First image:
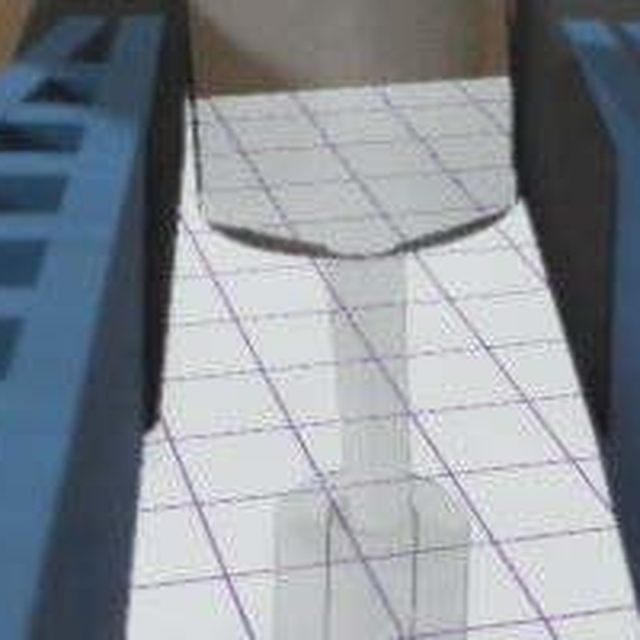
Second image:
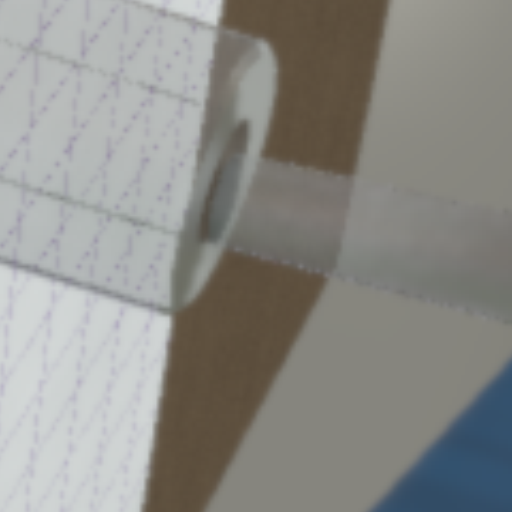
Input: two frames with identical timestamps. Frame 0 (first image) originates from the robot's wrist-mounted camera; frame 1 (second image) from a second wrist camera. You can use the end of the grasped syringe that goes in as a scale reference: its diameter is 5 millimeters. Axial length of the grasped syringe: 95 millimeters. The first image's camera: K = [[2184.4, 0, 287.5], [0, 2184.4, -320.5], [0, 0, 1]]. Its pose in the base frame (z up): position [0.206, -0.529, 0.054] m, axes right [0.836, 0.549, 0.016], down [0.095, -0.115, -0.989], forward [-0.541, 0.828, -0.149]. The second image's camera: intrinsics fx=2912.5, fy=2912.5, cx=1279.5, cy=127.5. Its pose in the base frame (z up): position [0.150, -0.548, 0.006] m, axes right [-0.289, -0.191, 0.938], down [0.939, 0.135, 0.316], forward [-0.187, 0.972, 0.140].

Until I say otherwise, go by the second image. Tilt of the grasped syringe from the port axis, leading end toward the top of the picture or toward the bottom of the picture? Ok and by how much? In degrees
Down, 4 degrees
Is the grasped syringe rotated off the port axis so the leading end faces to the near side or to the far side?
Far side
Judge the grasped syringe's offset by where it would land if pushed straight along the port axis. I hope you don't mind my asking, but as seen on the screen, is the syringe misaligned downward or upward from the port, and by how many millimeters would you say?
Downward, 0.7 mm
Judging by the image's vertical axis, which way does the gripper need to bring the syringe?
Up
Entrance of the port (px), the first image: [372, 513]
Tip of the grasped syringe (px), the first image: [380, 513]
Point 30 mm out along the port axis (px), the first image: [383, 54]
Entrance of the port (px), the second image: [224, 180]
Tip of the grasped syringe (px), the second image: [224, 198]
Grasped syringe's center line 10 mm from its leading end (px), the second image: [458, 255]
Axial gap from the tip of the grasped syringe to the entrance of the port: 0.3 mm
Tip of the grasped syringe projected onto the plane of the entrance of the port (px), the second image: [217, 196]
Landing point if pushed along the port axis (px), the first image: [380, 518]
